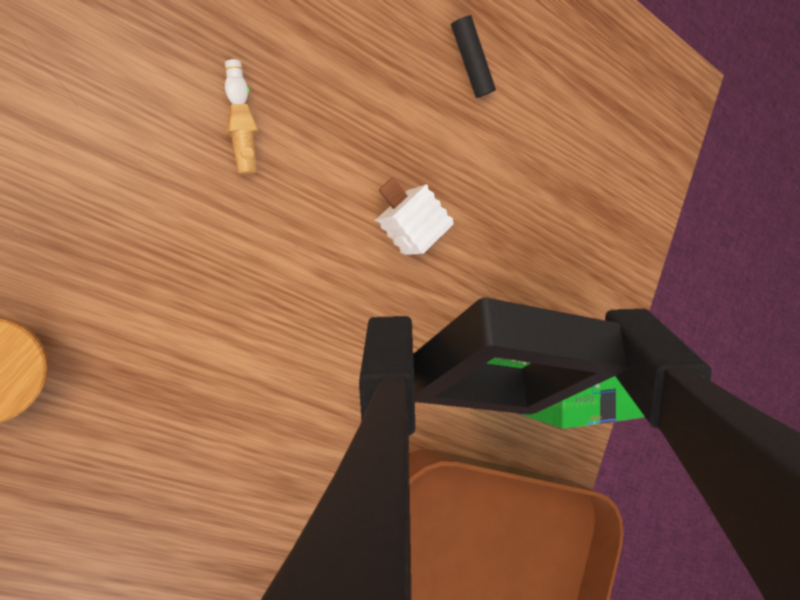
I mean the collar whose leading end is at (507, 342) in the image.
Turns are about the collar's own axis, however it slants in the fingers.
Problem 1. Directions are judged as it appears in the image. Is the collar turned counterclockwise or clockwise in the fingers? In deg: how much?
clockwise, 26°
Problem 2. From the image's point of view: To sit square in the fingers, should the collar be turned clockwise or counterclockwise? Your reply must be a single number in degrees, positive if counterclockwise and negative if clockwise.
26
